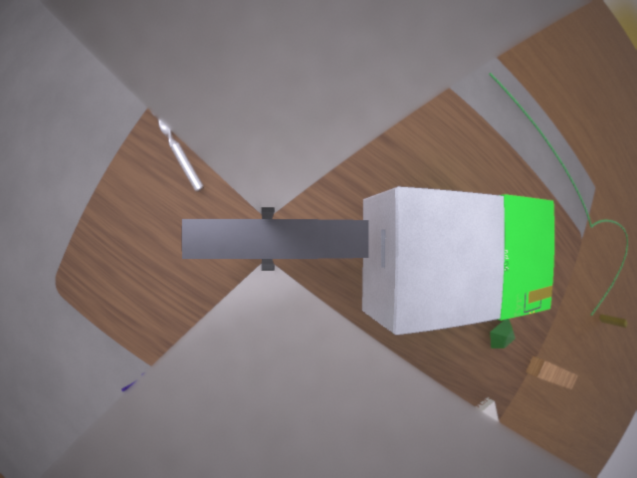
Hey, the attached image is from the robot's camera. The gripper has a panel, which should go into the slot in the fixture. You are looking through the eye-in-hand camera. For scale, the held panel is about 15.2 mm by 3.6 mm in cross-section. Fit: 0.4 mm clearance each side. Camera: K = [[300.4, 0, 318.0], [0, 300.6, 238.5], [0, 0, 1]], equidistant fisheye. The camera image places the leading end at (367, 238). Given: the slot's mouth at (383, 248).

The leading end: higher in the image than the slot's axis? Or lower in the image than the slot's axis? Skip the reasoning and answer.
Higher
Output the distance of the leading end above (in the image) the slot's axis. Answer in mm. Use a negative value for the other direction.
4
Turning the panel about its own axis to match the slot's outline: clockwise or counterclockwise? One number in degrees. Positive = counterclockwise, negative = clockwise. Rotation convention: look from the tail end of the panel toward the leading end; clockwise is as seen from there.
0
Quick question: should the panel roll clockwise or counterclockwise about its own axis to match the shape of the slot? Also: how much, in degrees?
0°
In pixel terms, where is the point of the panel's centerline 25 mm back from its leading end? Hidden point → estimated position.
(306, 238)
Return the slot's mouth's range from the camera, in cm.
12.6 cm
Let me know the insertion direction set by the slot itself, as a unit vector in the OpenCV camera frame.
[0.98, 0.00, 0.18]
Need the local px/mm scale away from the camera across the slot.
0.9
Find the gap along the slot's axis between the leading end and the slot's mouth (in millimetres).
7
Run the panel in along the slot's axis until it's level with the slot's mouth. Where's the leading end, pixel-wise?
(383, 238)
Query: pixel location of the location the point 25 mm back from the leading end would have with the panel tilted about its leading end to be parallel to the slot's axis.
(306, 238)
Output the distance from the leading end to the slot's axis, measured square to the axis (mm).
4
